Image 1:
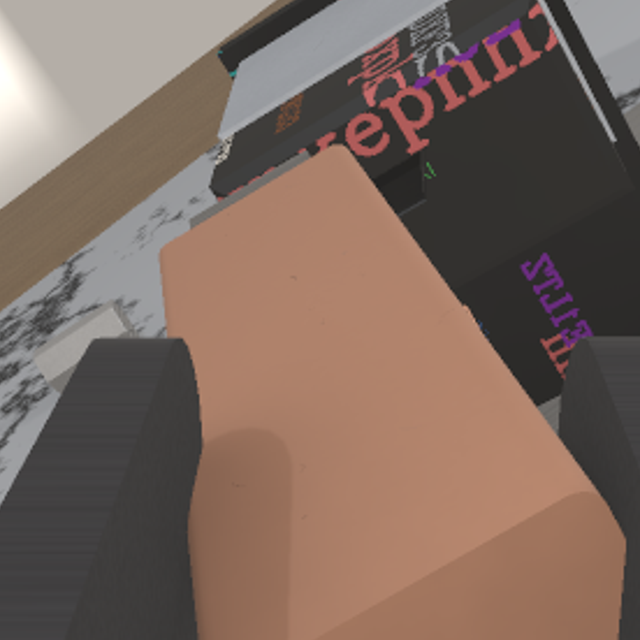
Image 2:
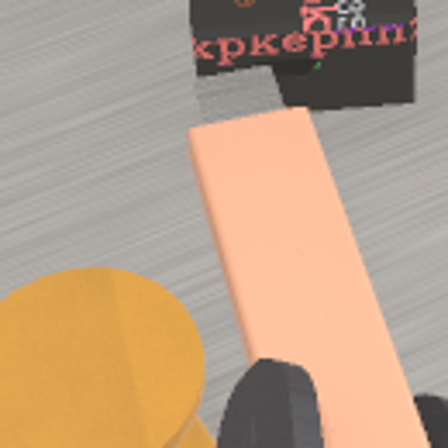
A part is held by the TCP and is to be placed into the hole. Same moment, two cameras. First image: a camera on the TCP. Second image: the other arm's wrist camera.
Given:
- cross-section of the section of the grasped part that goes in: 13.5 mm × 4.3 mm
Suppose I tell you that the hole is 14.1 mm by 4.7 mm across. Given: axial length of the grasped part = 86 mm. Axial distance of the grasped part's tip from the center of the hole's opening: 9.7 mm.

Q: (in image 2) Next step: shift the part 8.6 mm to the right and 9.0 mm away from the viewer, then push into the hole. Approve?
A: No. Swing the part's rear end 10.9 degrees to the left, pivoting on its tip. Turn it 2.9 degrees anticlockwise, as seen from its rear end. Then make that move, and guide it straight in.
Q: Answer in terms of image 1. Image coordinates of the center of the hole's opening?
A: [377, 202]
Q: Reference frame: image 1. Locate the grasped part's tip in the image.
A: [258, 202]
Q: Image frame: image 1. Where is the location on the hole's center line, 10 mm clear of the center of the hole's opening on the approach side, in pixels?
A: [377, 236]
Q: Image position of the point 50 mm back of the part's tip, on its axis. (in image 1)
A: [325, 378]
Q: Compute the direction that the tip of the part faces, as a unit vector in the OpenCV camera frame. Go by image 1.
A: [-0.16, -0.42, 0.89]
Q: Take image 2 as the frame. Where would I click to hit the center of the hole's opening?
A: [280, 70]
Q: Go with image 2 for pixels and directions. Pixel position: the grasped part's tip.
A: [231, 80]
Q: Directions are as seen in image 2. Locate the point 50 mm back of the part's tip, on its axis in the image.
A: [310, 323]
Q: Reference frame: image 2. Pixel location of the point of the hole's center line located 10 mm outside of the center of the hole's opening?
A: [284, 112]
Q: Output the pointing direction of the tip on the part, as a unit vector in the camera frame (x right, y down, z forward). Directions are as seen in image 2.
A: [-0.26, -0.72, 0.64]
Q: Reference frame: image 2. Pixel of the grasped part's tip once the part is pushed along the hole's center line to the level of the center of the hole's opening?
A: [228, 38]
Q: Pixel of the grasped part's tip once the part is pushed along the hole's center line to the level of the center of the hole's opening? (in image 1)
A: [264, 170]
